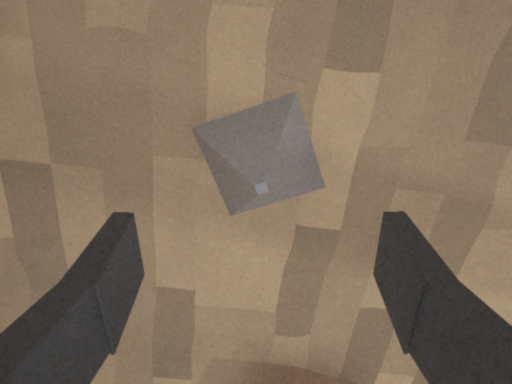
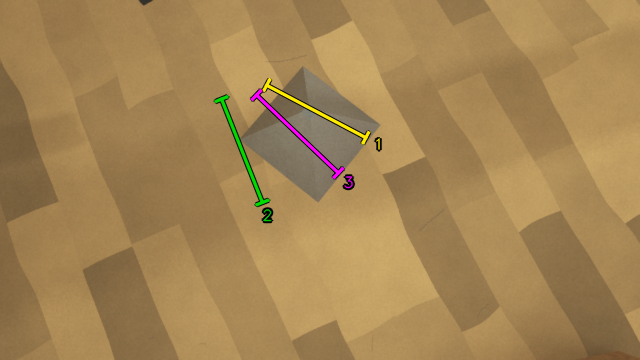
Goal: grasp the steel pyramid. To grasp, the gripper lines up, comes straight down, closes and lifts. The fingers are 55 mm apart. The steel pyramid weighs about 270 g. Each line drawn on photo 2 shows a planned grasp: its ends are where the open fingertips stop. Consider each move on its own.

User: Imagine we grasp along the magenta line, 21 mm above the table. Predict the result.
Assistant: It slips out of the fingers as they lift.

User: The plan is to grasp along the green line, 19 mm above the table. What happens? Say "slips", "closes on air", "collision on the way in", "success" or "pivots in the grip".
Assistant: closes on air
